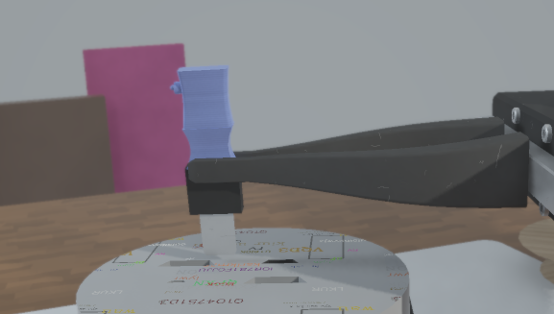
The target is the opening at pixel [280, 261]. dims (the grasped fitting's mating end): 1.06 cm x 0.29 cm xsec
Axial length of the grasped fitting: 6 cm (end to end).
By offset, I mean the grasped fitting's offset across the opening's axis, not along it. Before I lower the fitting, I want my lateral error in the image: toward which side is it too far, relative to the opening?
The left.

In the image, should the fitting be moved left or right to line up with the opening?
Right

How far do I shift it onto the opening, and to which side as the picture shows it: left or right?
19 mm to the right

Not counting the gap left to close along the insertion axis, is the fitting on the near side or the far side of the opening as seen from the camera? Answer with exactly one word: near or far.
far

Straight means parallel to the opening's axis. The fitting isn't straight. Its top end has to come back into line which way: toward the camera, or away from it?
away

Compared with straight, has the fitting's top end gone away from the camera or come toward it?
Toward
